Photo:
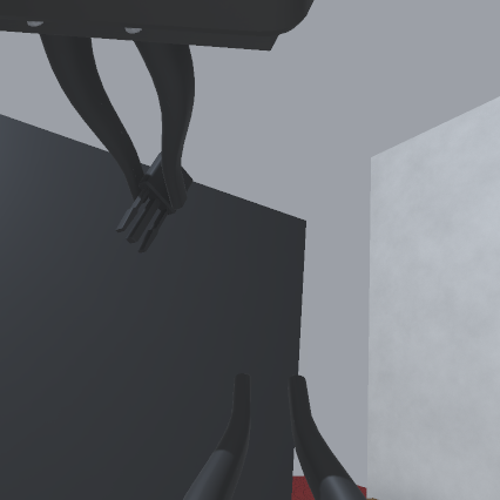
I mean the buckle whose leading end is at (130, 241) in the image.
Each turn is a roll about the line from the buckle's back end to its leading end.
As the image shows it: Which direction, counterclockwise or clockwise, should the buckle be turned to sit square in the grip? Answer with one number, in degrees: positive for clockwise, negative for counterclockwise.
31
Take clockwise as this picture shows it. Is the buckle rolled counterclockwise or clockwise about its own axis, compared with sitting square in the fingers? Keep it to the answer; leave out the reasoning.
counterclockwise
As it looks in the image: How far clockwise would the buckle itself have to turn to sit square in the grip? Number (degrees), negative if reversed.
31
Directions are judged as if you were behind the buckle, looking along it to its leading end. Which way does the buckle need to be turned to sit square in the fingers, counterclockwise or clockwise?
counterclockwise
